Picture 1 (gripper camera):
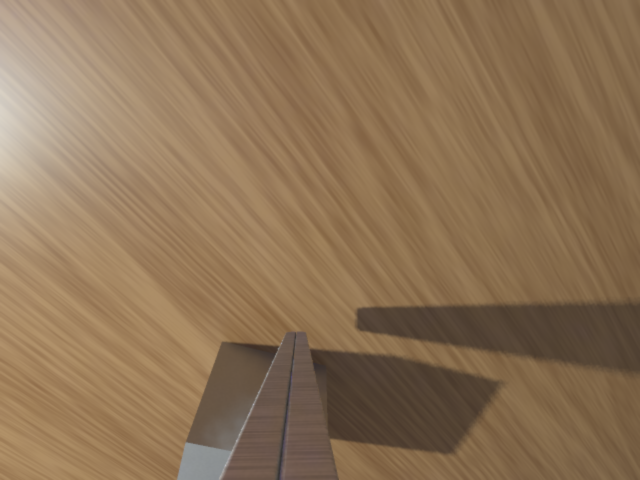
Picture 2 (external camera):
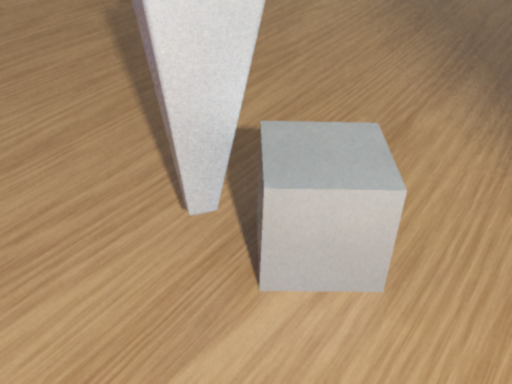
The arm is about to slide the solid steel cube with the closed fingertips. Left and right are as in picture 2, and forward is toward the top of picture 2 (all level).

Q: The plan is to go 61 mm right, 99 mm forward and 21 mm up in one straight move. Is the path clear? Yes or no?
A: No
